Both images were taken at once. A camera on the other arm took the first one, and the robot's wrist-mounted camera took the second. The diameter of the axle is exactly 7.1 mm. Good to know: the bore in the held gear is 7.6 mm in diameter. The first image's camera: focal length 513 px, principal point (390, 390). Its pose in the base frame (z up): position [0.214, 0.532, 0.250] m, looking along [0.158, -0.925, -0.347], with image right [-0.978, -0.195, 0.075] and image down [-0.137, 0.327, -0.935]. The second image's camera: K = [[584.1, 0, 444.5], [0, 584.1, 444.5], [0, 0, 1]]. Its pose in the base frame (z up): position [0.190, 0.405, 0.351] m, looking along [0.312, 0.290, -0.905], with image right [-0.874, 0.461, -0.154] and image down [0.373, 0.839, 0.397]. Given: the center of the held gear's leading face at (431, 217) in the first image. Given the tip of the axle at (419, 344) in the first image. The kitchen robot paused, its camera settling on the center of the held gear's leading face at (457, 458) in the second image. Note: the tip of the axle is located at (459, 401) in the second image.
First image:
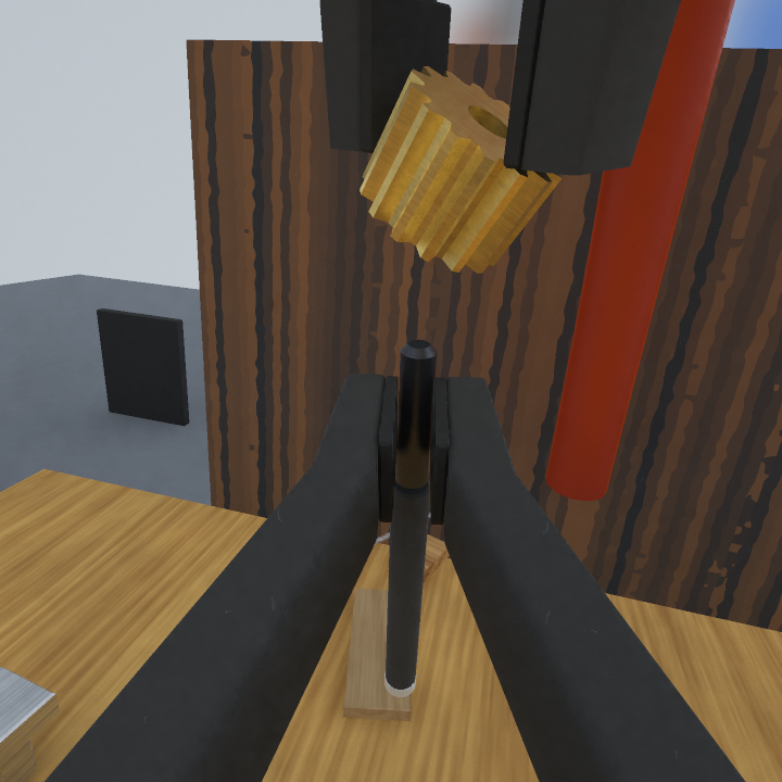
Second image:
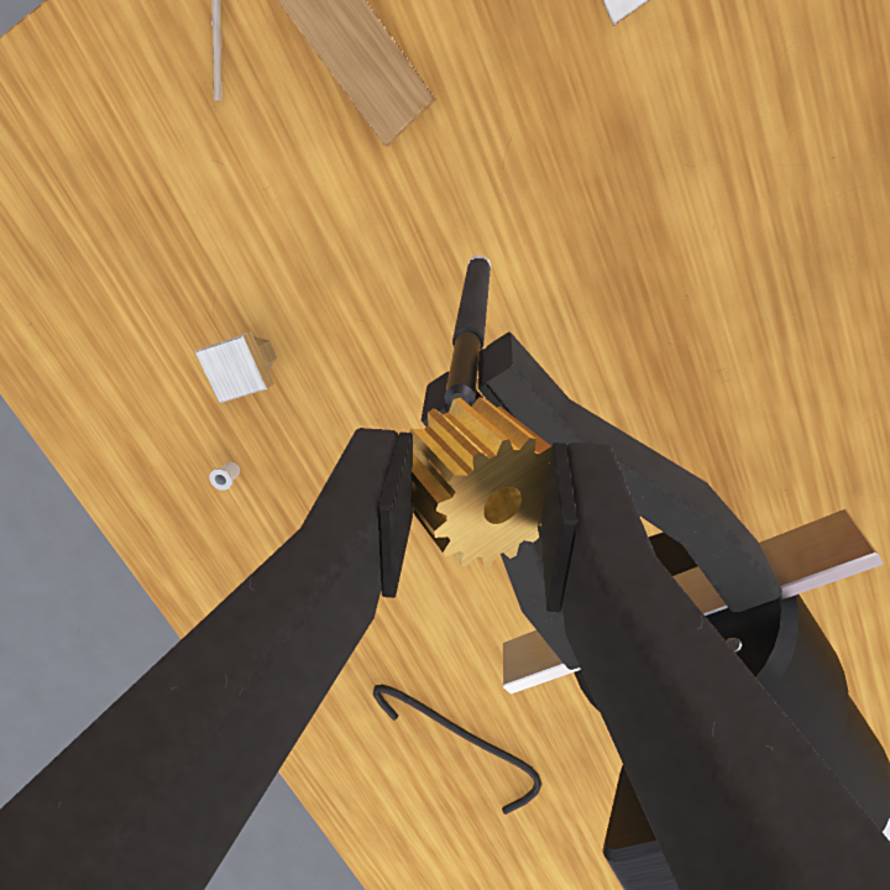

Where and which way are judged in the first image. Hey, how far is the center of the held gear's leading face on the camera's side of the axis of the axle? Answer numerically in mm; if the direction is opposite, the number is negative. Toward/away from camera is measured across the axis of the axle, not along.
+1
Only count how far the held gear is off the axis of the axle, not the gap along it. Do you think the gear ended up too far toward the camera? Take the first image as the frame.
Yes
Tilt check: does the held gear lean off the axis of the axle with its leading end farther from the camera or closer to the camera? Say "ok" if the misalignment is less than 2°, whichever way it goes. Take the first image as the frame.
farther
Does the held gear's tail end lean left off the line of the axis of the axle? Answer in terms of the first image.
no
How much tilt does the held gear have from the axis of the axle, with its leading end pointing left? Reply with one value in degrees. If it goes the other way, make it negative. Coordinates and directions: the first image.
+26
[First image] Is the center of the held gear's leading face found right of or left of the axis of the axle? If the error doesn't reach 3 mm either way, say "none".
none
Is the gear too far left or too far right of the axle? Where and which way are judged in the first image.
right
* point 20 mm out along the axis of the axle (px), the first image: (425, 238)
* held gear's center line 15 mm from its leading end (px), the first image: (482, 135)
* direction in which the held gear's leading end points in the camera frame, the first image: [-0.44, 0.58, 0.69]
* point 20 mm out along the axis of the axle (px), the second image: (452, 448)
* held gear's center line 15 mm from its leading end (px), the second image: (496, 499)
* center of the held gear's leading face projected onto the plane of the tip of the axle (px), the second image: (464, 401)
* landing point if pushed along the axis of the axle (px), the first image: (424, 346)
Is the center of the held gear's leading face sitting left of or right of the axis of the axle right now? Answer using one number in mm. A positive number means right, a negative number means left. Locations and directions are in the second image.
+1
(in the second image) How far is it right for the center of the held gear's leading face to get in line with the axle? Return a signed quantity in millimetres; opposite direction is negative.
-1
